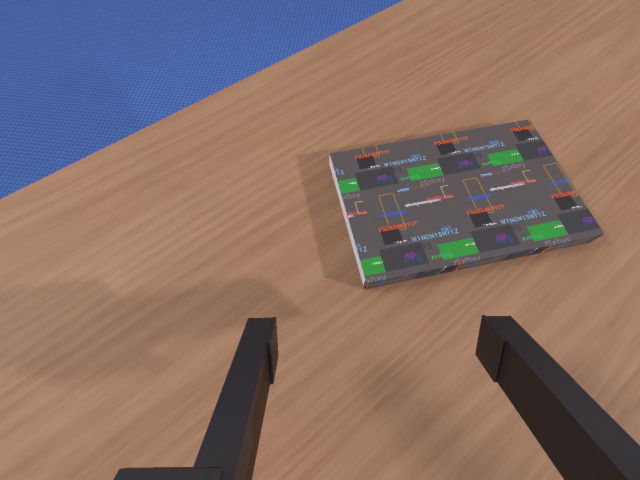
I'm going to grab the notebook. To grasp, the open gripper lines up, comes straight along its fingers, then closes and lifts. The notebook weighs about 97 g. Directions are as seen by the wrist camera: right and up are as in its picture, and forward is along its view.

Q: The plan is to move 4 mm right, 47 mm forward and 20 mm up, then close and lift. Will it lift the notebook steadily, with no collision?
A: No
